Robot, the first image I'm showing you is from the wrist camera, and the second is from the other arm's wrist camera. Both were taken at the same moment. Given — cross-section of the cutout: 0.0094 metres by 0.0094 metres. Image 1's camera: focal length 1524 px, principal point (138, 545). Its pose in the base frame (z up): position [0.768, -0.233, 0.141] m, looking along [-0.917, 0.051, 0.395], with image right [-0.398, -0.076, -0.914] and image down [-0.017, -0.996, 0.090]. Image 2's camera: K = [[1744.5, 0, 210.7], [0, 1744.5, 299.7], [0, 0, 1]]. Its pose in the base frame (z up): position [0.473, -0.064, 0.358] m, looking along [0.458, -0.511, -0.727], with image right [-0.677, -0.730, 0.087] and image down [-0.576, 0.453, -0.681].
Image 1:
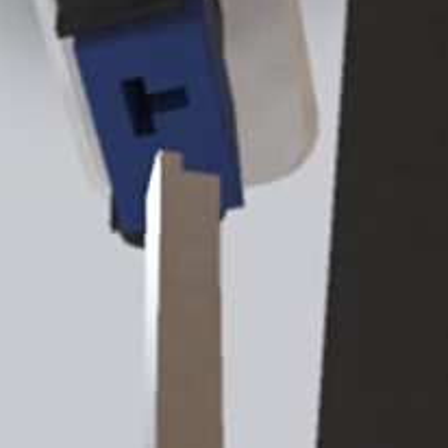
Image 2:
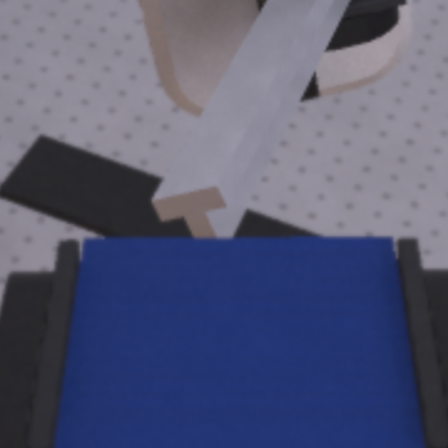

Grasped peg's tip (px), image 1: (185, 179)
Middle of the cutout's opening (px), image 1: (157, 103)
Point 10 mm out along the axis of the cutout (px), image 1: (157, 132)
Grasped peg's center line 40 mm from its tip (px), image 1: (185, 411)
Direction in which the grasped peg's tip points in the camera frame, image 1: [0.02, -0.84, 0.54]
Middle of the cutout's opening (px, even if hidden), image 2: (193, 319)
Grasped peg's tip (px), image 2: (199, 224)
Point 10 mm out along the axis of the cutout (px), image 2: (195, 268)
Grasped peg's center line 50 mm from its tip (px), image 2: (304, 25)
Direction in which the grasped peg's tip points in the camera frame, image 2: [-0.29, 0.59, -0.75]
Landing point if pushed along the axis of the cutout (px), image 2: (194, 349)
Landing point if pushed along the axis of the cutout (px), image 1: (182, 98)
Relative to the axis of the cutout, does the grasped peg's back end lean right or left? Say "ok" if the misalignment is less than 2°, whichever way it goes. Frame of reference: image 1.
ok
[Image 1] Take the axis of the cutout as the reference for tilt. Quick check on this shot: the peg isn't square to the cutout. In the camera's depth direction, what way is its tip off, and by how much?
Toward the camera, 17°
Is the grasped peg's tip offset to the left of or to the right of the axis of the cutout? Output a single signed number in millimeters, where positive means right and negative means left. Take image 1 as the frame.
4
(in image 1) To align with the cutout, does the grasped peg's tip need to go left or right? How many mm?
Left, 4 mm
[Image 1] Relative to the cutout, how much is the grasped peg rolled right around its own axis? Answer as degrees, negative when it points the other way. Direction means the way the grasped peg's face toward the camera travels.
23
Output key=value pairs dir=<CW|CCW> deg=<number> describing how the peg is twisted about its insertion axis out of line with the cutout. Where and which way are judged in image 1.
dir=CW deg=23
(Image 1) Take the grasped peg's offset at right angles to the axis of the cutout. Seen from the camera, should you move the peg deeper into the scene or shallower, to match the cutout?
Deeper
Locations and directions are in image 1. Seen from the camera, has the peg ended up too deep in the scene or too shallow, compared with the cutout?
Too shallow
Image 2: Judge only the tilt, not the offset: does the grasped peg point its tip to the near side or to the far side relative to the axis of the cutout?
Far side
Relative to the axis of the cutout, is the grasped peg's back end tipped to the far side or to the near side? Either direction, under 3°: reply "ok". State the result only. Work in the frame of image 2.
Near side
